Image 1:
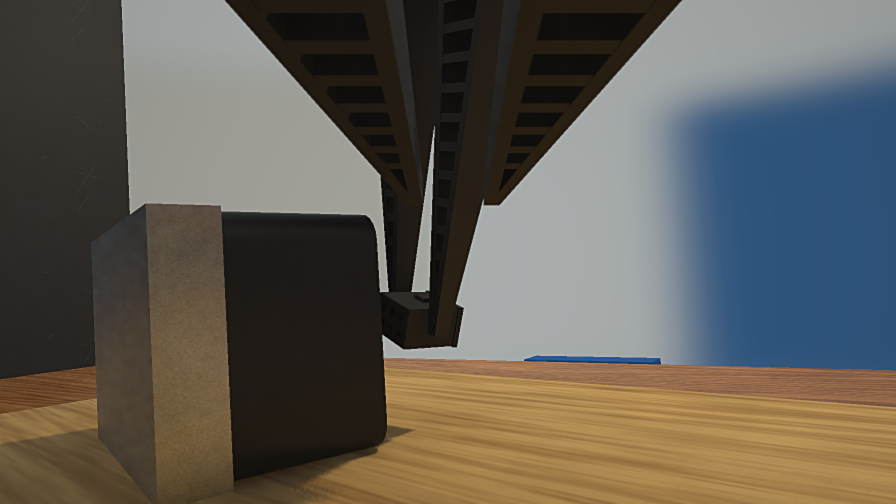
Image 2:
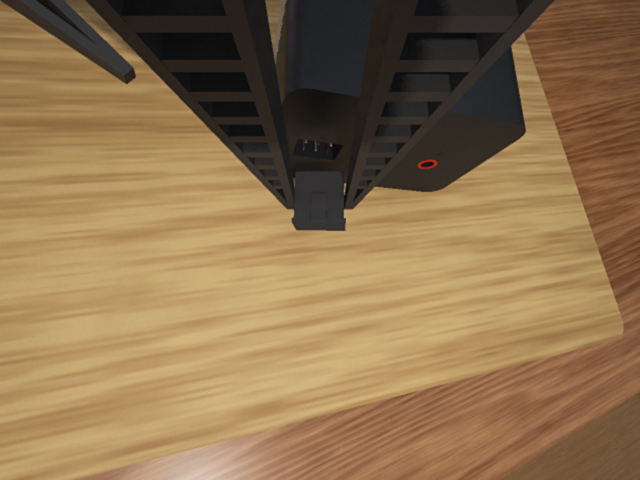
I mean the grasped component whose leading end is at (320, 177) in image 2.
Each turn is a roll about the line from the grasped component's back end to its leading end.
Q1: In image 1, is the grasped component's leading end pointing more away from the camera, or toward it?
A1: Toward

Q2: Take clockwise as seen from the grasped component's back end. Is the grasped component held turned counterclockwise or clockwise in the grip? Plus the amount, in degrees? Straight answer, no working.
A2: Counterclockwise, 4°

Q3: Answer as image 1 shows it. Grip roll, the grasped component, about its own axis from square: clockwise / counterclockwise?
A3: Clockwise
